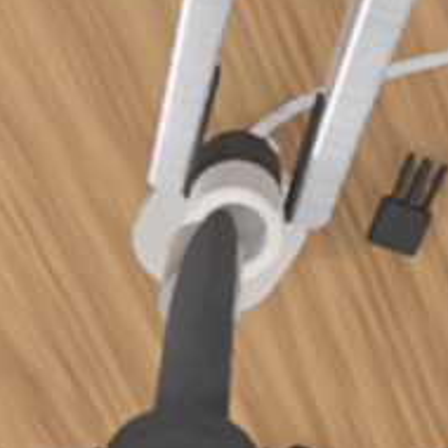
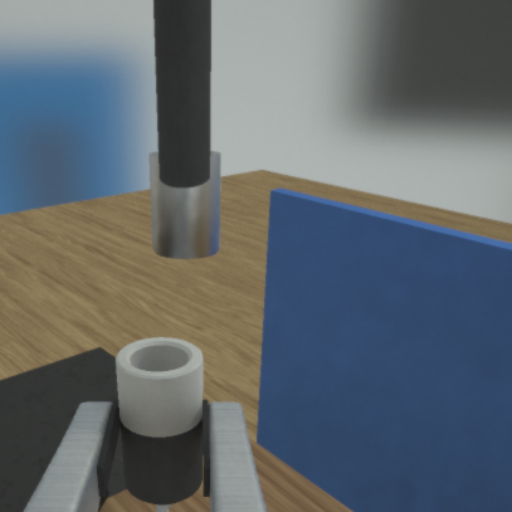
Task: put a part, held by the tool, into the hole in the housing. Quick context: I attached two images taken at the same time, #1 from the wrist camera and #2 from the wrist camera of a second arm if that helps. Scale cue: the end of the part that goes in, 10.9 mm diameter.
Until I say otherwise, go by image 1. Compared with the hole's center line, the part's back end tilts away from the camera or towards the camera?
Away
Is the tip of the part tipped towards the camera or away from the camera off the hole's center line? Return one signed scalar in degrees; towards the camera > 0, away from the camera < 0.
3
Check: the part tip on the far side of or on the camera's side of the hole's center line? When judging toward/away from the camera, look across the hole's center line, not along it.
Camera's side
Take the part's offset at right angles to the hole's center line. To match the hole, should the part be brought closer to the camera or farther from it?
Farther
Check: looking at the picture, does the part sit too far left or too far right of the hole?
Too far left
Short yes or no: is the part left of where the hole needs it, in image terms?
Yes
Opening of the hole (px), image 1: [234, 236]
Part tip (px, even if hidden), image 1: [205, 252]
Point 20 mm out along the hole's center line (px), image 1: [231, 290]
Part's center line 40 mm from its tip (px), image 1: [188, 416]
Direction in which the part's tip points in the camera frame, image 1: [0.01, -0.56, 0.83]
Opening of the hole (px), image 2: [159, 355]
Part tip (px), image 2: [186, 250]
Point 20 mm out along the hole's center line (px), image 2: [155, 253]
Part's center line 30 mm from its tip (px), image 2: [183, 40]
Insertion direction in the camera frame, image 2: [0.00, 0.88, 0.47]
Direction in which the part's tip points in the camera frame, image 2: [0.01, 0.90, 0.43]
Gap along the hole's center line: 22.4 mm
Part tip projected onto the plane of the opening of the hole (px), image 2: [187, 371]
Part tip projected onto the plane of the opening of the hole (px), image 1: [210, 194]
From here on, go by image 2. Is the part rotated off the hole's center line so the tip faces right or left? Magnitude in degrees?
0°
